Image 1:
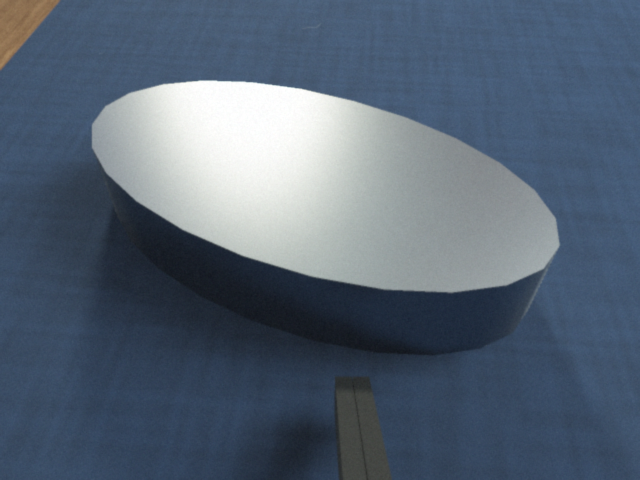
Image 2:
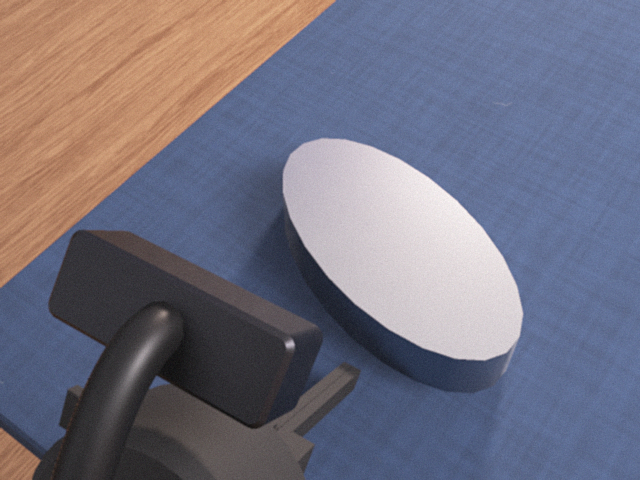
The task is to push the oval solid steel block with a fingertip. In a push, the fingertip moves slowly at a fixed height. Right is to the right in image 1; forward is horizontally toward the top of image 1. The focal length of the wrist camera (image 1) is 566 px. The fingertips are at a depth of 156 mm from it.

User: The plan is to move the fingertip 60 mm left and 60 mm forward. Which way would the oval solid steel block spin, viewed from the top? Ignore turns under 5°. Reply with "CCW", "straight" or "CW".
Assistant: CW

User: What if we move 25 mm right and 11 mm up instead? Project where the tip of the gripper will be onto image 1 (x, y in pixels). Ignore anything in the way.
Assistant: (450, 373)
